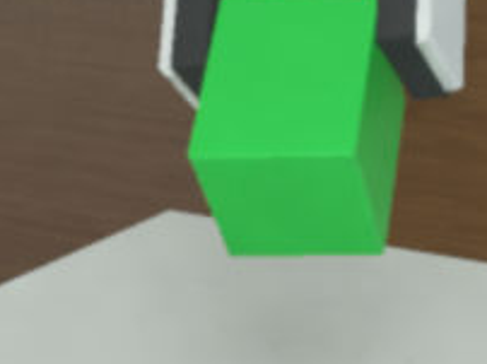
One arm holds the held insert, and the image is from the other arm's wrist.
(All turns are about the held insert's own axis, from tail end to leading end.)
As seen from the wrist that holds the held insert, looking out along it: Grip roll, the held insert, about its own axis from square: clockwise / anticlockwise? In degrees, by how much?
Anticlockwise, 8°
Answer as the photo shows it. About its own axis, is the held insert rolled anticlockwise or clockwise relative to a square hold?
Clockwise
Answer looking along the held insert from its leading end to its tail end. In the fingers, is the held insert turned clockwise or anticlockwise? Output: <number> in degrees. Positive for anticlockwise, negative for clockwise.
-8
